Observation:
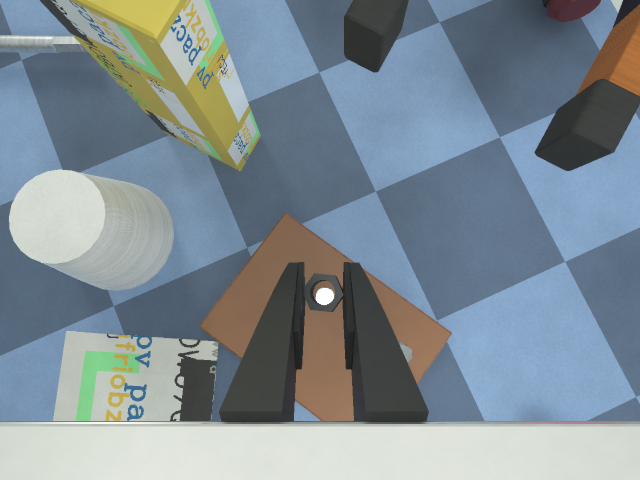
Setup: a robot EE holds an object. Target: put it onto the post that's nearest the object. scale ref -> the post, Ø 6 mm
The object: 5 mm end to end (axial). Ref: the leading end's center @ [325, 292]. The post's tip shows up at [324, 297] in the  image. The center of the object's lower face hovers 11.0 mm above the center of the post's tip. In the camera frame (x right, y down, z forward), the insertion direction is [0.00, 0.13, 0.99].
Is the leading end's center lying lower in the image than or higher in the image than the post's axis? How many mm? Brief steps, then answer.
Leading end at [325, 292], post at [324, 297]
Gap along the axis ≈ 11.0 mm
Pushed straight on, it lands at [325, 293]
Its miss has a component of 3.5 px up in the image
Scale that way ≈ 3.36 px/mm
Offset = 3.5 / 3.36 = 1.0 mm
Final answer: Higher, 1.0 mm
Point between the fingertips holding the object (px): [323, 281]
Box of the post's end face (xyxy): [315, 287, 334, 306]
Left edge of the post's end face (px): [315, 297]
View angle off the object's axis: 8°
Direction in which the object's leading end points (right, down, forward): [0.14, 0.13, 0.98]
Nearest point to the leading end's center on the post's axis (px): [325, 296]
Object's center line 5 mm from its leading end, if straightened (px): [325, 292]
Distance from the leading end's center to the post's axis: 1.0 mm
